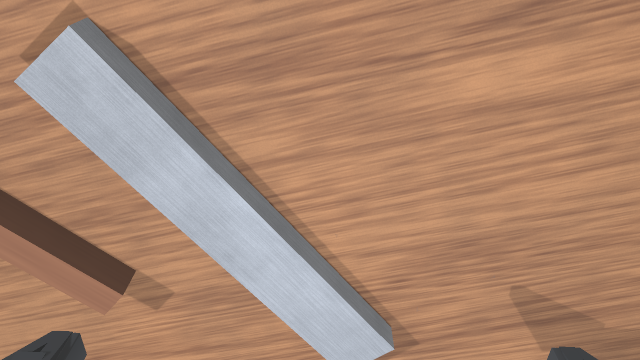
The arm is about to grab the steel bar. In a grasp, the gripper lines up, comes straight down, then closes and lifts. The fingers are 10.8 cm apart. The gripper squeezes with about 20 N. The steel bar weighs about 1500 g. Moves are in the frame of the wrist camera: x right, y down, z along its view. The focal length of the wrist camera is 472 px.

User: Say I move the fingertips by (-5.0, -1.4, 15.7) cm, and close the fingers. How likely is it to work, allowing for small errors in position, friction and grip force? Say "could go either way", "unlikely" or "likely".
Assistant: unlikely

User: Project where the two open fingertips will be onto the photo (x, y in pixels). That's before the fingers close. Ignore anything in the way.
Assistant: (133, 222) and (324, 228)

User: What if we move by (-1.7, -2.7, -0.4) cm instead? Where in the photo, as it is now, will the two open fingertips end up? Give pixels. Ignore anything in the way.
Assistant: (1, 230) and (480, 245)

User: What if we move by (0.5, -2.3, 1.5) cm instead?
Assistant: (130, 238) and (538, 251)
